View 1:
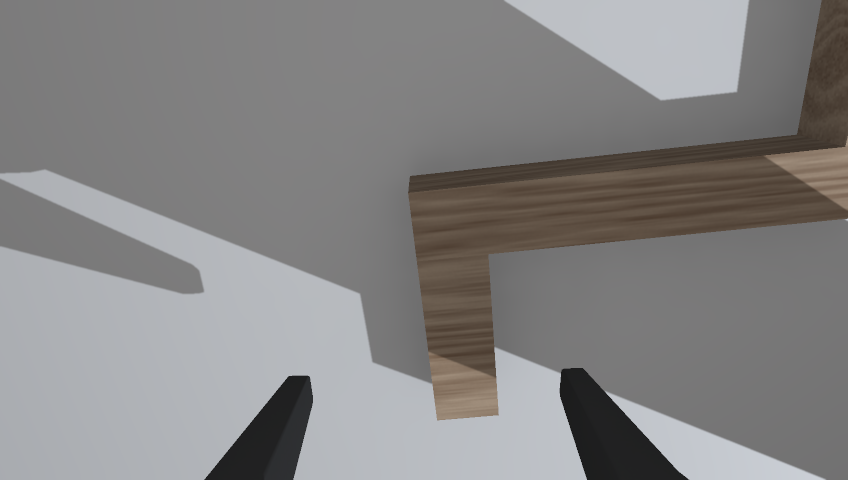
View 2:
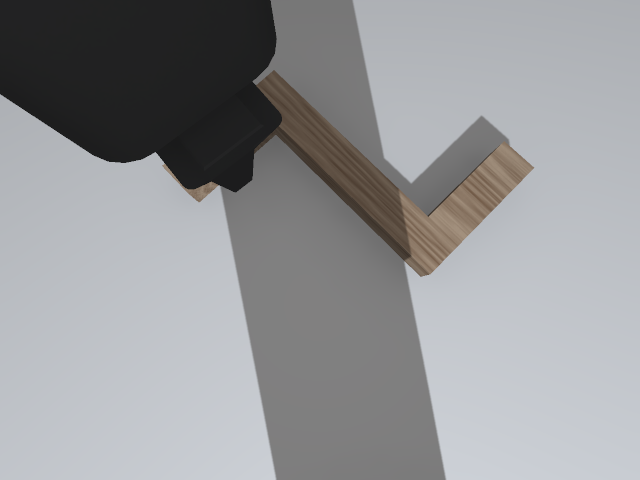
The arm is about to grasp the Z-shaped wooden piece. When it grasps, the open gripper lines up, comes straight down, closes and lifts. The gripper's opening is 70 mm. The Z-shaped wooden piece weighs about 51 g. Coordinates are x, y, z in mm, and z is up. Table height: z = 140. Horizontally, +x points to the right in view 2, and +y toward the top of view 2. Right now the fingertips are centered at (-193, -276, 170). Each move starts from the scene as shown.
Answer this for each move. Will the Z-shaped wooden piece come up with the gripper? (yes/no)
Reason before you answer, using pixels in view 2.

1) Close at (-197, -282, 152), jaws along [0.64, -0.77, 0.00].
Open fingertips: (158, 105) and (237, 201)
Their height above the table: 12 mm
Way in: clear.
The fingers overlap it by 5 mm from their tips.
Width at the pads: 19 mm
Once gripped, the pads press on it head-on.
Weight: about 51 g
Center of mass: (346, 172), 75 mm horizontally from the middle of where it's gripped
The pads can hold that.
Answer: yes

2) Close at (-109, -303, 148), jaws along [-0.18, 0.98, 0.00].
Open fingertips: (350, 131) and (376, 257)
Their height above the table: 8 mm
Way in: clear.
The fingers overlap it by 10 mm from their tips.
They meet a corner or a slope.
That's too steep for friction to hold.
Answer: no

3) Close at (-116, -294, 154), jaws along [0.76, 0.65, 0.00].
Open fingertips: (299, 215) and (401, 131)
Their height above the table: 14 mm
Way in: clear.
The fingers overlap it by 4 mm from their tips.
Width at the pads: 20 mm
Once gripped, the pads press on it head-on.
Weight: about 51 g
Center of mass: (346, 172), 3 mm horizontally from the middle of where it's gripped
The pads can hold that.
Answer: yes

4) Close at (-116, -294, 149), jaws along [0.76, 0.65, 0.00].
Open fingertips: (298, 217) and (398, 134)
Their height above the table: 9 mm
Way in: clear.
The fingers overlap it by 8 mm from their tips.
Width at the pads: 20 mm
Once gripped, the pads press on it head-on.
Weight: about 51 g
Center of mass: (346, 172), 2 mm horizontally from the middle of where it's gripped
The pads can hold that.
Answer: yes

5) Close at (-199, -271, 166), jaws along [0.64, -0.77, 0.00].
Open fingertips: (143, 69) and (227, 170)
Their height above the table: 26 mm
Way in: clear.
Between the pads: nothing. They close 9 mm short of it.
Answer: no
